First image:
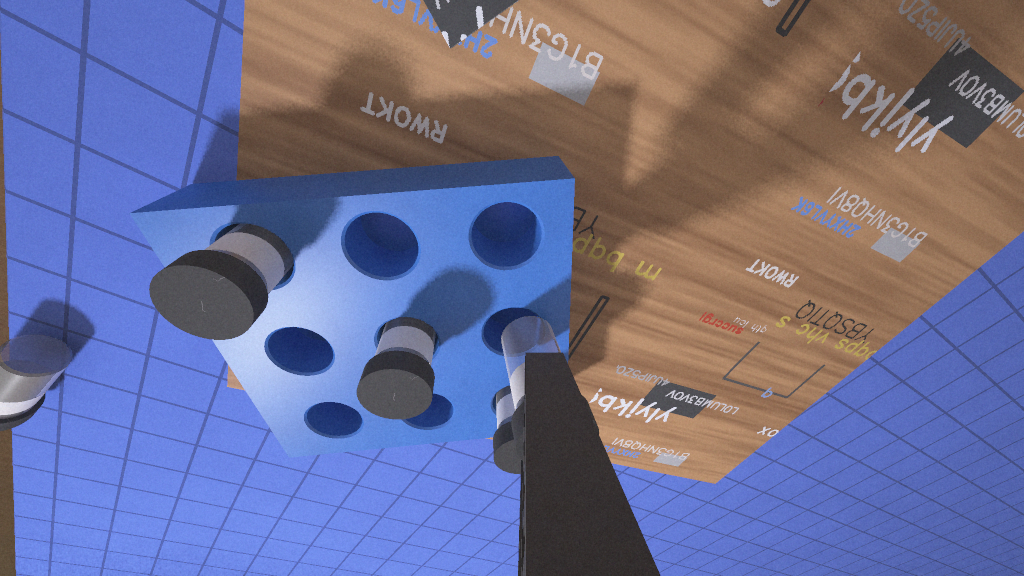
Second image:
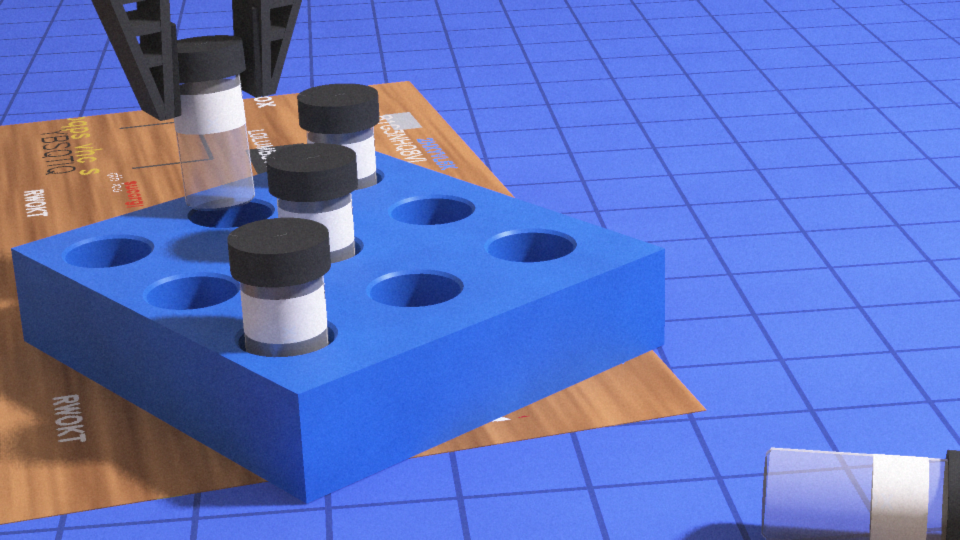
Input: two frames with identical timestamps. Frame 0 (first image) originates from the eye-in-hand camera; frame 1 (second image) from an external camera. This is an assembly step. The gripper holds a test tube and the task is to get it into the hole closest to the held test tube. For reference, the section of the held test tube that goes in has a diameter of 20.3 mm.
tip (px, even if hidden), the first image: (526, 335)
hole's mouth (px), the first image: (513, 333)
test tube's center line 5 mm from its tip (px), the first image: (529, 343)
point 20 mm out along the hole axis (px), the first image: (518, 369)
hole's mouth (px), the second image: (231, 212)
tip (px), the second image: (221, 201)
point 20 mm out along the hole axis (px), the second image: (225, 147)
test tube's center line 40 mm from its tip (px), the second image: (202, 68)
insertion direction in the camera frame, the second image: [0.03, 0.93, 0.38]
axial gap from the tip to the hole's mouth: 2 mm
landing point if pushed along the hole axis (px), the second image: (221, 208)
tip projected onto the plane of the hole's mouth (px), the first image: (526, 331)
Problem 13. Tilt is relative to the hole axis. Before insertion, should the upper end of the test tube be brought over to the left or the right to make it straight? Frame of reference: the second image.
right
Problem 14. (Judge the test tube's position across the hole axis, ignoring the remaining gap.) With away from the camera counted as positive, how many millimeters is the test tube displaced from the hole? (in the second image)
4 mm
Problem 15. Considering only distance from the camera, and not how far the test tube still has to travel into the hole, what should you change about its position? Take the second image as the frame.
Move it closer to the camera
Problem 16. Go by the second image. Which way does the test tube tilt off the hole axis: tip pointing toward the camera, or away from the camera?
toward
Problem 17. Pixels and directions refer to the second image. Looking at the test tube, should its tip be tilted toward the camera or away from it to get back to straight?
away
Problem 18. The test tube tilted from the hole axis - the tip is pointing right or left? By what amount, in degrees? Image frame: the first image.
left, 5°
